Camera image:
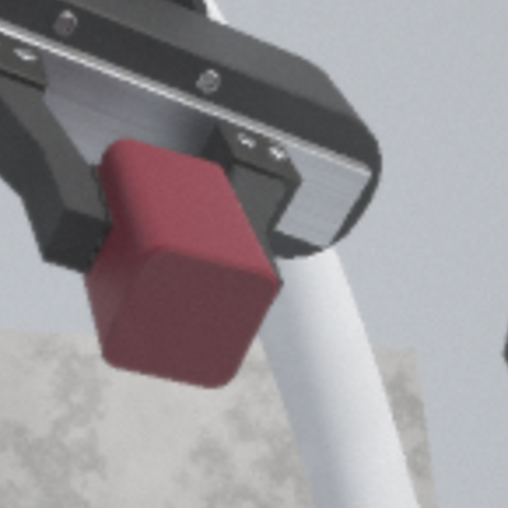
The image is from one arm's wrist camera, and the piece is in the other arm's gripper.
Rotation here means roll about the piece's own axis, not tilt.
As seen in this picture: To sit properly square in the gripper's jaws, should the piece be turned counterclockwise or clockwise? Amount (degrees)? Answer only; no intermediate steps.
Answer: Clockwise, 4°
